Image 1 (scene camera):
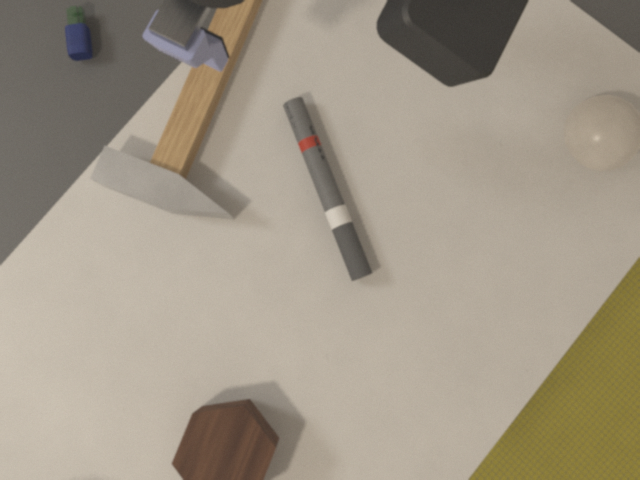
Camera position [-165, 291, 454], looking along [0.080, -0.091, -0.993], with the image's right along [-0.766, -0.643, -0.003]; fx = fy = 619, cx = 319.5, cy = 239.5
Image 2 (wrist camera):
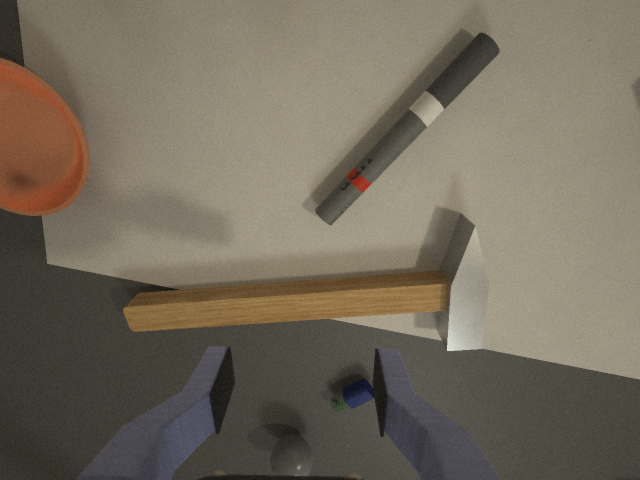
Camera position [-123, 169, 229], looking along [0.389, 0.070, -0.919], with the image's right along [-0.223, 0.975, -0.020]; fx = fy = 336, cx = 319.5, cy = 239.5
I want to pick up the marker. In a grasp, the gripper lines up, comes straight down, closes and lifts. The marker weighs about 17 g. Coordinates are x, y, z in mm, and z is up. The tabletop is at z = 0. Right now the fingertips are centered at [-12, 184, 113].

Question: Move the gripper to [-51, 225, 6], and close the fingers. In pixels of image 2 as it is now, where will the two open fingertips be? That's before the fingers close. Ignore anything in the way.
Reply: [337, 223] and [426, 223]

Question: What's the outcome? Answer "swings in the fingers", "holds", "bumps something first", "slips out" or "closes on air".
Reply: bumps something first

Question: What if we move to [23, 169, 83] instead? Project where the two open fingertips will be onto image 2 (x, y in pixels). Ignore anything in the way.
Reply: [213, 367] and [324, 368]

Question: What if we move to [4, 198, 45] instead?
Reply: [278, 310] and [374, 311]
